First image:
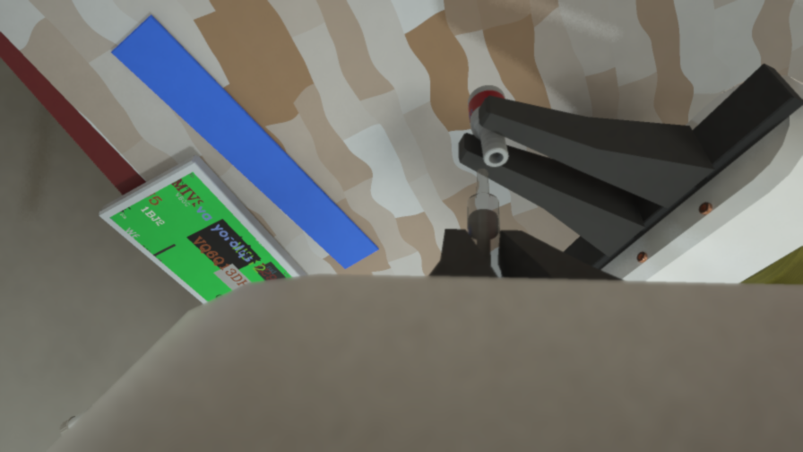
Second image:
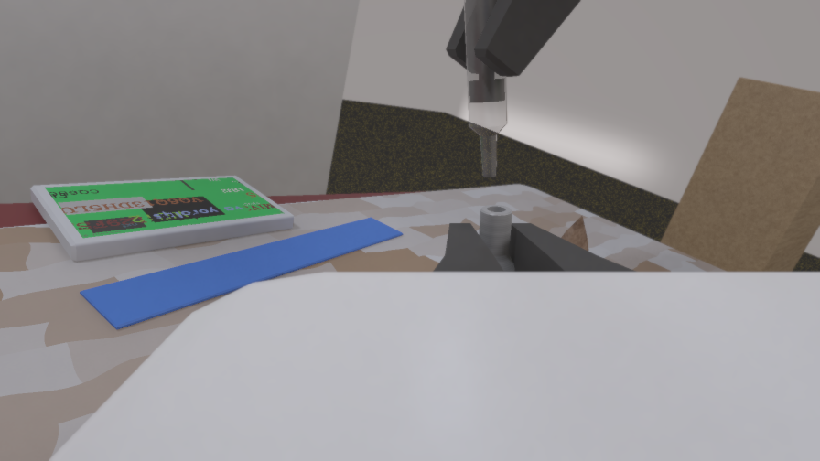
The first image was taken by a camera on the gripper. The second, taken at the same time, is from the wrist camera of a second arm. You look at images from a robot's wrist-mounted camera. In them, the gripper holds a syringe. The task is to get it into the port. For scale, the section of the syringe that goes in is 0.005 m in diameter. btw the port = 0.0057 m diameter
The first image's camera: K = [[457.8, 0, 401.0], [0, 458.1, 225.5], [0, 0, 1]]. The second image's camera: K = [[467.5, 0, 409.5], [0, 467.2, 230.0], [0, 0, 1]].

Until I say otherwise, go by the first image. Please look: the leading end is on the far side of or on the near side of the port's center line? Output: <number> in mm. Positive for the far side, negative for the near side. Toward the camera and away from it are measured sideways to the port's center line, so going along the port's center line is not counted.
-2
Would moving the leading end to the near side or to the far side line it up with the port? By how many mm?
Far side, 2 mm
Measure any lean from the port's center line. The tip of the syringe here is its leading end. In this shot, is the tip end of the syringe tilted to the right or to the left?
It's tilted to the right.
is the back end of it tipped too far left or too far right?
left
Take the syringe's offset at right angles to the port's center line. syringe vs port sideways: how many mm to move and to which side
6 mm, right
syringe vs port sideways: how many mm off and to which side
6 mm, left
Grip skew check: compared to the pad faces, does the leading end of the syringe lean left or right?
Right
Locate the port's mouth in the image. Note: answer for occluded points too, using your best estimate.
(496, 158)
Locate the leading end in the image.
(482, 172)
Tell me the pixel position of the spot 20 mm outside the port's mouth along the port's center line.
(502, 194)
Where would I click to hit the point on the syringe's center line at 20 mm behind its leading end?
(483, 213)
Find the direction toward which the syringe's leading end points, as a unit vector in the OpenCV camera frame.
[0.09, -0.79, 0.61]
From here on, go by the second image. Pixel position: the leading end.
(489, 175)
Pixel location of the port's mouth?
(496, 209)
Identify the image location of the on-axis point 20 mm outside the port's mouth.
(500, 143)
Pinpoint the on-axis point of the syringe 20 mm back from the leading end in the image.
(487, 109)
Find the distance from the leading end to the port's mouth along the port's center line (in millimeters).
9 mm
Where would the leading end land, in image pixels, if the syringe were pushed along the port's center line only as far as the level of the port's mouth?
(487, 203)
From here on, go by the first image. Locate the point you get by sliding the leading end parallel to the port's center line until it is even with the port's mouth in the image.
(480, 156)
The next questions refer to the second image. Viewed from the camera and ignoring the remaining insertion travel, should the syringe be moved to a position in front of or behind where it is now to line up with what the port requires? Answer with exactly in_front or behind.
in_front
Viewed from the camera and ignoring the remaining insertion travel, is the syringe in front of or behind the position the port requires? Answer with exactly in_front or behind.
behind
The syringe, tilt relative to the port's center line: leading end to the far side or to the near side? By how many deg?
Near side, 2 degrees
